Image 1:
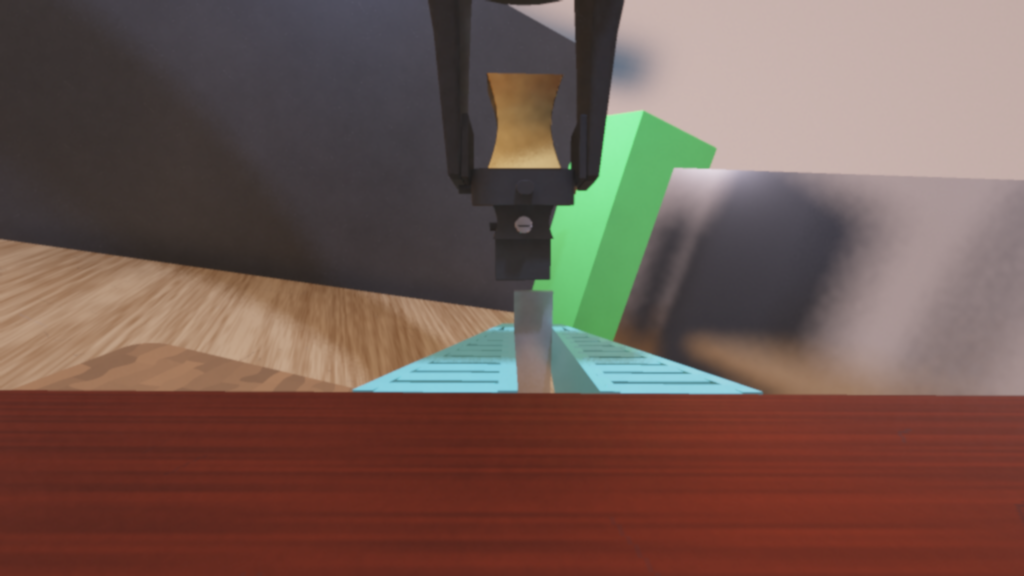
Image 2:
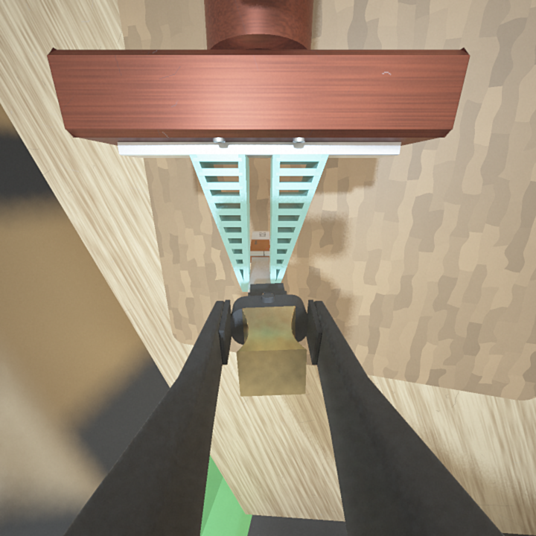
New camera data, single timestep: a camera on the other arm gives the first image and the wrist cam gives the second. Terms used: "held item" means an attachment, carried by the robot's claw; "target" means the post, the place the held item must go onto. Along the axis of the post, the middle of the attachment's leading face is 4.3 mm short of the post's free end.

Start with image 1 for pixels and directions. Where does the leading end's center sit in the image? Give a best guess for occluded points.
[522, 278]

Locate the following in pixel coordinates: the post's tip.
[533, 290]

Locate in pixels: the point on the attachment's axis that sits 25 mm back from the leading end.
[522, 192]

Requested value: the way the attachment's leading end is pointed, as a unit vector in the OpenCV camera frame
[0.00, 0.98, 0.19]

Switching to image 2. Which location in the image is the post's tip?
[259, 291]

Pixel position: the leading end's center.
[266, 289]

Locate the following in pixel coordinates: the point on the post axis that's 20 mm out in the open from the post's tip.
[259, 312]

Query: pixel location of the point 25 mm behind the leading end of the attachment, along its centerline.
[268, 317]

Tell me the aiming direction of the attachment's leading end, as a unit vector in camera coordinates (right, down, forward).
[-0.01, -0.36, 0.93]

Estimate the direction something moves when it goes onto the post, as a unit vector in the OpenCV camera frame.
[0.00, -0.36, 0.93]

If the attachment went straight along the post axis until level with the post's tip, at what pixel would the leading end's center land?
[266, 285]

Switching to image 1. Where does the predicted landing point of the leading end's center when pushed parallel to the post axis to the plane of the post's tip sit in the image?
[522, 292]

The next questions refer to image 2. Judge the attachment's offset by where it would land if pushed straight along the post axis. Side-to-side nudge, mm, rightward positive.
-4 mm

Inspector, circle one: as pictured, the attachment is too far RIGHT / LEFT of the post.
Right

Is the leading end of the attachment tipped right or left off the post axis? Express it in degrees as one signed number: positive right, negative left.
-1

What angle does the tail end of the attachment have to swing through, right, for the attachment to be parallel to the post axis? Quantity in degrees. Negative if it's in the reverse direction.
-1

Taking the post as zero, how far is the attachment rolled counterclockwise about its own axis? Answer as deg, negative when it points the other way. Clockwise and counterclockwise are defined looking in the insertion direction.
2

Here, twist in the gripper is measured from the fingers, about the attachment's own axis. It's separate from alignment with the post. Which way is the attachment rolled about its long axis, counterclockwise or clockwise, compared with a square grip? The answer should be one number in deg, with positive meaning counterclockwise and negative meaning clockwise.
2

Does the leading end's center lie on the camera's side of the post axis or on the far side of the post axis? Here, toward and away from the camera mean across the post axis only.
camera's side

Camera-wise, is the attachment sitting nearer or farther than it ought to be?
nearer
